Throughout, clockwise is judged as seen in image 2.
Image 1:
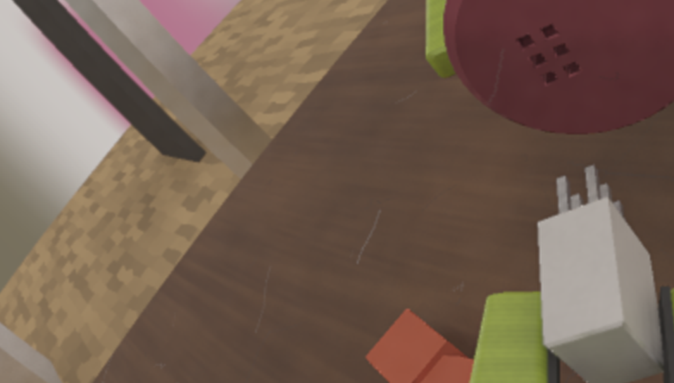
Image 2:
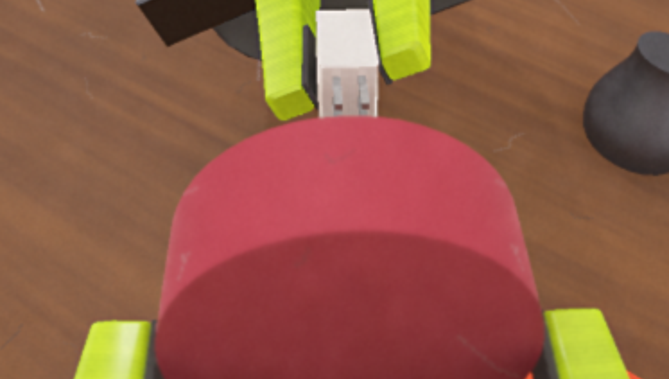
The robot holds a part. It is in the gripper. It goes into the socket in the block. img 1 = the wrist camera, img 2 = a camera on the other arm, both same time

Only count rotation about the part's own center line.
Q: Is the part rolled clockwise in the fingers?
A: Yes
